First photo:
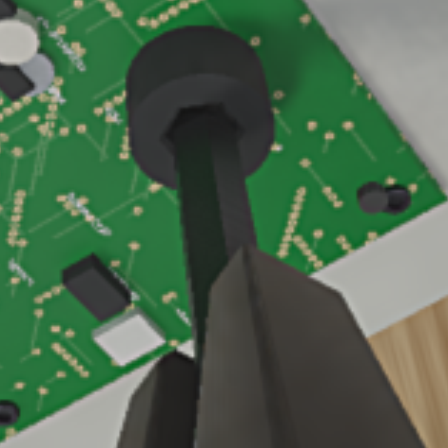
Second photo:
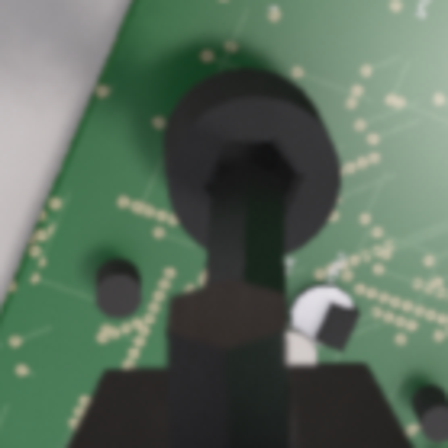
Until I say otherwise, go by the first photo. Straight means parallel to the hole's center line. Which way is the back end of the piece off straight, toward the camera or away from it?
Toward the camera, by 8°.
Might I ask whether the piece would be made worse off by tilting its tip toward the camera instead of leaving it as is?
No
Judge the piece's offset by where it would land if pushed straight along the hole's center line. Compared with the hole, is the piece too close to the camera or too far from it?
Too close
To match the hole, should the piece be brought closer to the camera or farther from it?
Farther
